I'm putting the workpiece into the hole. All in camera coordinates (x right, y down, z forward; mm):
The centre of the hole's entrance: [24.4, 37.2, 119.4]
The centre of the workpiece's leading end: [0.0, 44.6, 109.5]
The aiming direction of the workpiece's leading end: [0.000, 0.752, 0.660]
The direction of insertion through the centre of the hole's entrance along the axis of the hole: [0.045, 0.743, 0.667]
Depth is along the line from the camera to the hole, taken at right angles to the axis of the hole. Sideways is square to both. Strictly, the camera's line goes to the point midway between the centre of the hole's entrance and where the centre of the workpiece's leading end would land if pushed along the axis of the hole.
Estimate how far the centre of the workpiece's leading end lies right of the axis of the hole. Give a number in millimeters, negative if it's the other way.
-23
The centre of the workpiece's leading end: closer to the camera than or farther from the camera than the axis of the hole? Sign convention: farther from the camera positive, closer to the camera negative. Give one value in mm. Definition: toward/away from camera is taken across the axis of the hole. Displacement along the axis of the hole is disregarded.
-15
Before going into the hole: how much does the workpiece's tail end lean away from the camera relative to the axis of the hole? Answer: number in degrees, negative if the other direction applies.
+1
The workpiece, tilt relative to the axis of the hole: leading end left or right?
left
